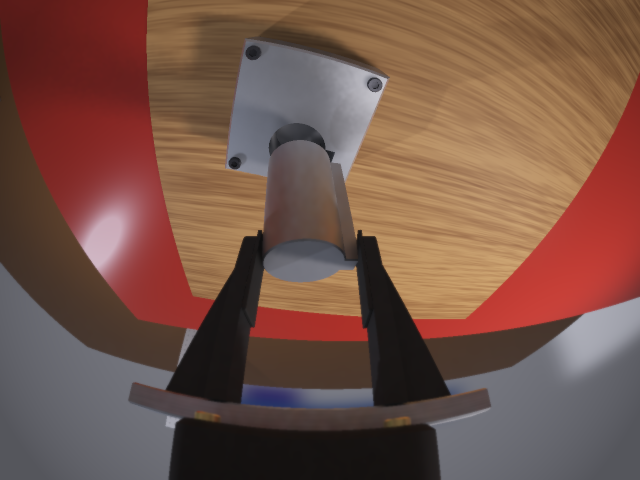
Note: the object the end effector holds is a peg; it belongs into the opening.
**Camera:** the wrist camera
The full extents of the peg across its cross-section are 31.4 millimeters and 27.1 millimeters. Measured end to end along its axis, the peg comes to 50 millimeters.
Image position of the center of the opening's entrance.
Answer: (296, 149)
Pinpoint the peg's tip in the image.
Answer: (299, 164)
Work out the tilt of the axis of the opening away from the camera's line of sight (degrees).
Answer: 26
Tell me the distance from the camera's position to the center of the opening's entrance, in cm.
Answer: 12.9 cm
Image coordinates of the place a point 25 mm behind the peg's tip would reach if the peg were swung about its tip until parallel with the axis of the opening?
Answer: (295, 198)
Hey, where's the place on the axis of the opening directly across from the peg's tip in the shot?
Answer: (294, 162)
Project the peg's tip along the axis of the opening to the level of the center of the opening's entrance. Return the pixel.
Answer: (301, 152)
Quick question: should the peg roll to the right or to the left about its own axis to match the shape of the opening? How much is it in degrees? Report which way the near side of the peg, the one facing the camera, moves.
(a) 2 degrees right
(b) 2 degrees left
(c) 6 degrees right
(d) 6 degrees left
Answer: c
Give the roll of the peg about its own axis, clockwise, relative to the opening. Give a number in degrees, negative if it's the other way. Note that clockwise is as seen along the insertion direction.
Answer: -6
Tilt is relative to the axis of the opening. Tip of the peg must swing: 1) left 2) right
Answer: 2
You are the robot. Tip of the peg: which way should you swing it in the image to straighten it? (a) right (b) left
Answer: a
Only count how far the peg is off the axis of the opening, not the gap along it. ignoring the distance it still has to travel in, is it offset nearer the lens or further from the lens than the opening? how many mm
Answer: further from the lens, 1.1 mm
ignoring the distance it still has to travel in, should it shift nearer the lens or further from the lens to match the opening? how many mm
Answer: nearer the lens, 1.1 mm
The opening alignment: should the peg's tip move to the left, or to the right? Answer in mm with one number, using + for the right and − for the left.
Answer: -2.1
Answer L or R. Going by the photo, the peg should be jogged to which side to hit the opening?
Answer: L
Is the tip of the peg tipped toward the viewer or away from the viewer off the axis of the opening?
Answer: toward
